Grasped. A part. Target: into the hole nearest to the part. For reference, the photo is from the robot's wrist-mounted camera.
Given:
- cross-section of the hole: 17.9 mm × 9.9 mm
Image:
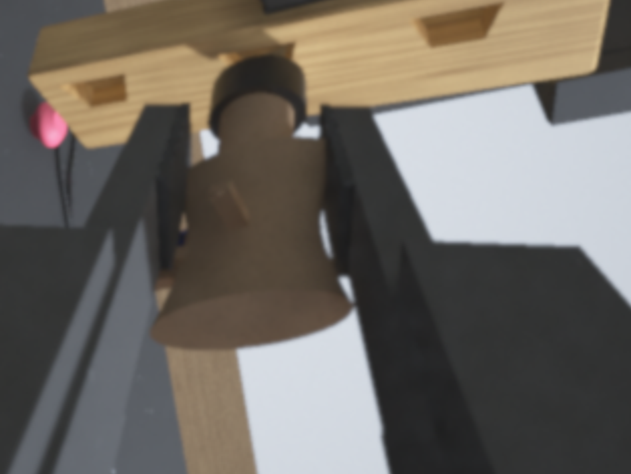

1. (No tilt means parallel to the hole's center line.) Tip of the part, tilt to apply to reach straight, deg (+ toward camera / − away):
16°
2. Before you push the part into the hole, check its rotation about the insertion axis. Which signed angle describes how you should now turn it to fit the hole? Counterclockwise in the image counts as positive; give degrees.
-6°
